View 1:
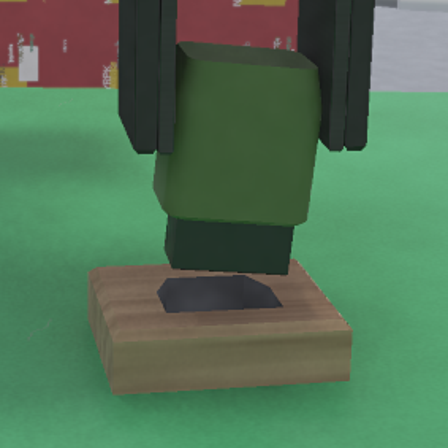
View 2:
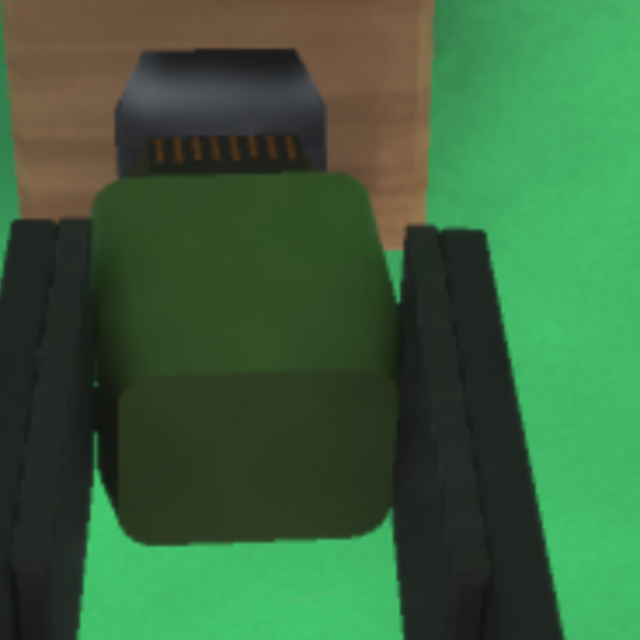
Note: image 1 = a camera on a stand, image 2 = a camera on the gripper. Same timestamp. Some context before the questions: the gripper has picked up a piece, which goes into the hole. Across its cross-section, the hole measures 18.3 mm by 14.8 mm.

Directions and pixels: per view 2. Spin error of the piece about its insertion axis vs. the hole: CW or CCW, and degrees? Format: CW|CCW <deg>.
CW 2.3

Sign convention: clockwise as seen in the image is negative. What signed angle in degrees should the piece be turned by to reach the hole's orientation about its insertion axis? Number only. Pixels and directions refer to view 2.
2.3

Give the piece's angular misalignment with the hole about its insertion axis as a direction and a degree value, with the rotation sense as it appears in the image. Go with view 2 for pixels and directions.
clockwise 2.3 deg

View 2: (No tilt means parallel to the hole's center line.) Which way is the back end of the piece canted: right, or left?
It's canted right.

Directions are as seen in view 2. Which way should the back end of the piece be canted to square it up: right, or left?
It should be canted left.

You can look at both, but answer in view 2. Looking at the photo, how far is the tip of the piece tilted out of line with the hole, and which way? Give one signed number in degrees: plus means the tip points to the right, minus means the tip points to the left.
-5.0°

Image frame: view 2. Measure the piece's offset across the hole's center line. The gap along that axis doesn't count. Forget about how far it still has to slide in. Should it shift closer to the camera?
Yes

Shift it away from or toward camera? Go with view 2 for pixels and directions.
Toward
